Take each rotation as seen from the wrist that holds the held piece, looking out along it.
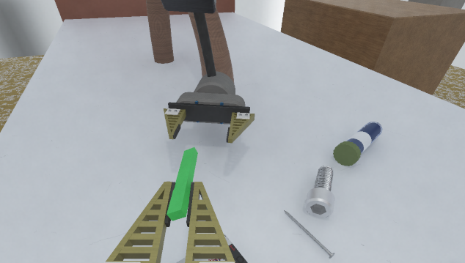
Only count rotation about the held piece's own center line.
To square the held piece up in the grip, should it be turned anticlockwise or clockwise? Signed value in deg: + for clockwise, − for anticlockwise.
+23

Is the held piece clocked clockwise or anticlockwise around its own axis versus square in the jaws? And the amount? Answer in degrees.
23° anticlockwise

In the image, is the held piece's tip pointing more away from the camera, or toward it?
away
